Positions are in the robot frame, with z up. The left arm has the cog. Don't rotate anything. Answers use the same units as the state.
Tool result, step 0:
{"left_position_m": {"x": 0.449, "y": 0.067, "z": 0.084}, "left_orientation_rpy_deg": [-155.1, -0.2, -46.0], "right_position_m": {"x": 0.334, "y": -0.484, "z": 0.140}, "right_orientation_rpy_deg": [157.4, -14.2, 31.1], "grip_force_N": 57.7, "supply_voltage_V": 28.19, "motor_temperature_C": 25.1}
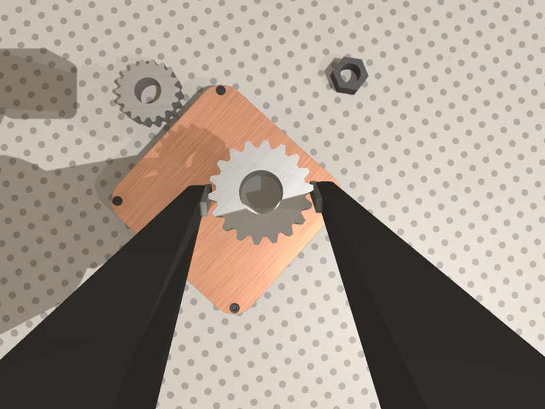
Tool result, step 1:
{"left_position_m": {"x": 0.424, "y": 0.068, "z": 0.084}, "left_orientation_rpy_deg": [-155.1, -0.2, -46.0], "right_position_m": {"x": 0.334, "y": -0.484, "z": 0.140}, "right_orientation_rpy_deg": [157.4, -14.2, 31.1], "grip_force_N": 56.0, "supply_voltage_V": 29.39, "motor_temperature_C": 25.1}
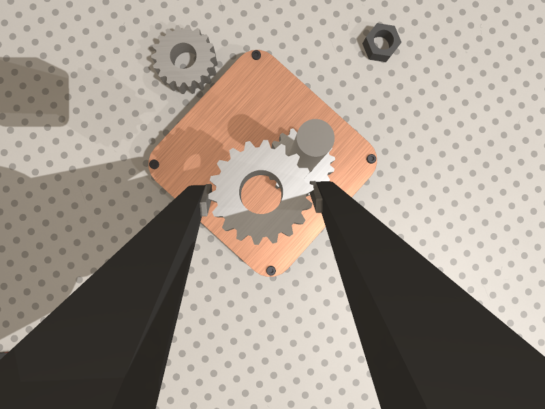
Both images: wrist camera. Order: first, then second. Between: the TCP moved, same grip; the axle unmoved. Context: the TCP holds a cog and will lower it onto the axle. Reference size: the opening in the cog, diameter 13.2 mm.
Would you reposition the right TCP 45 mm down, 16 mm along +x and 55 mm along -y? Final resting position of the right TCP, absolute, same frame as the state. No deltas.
{"x": 0.350, "y": -0.539, "z": 0.095}
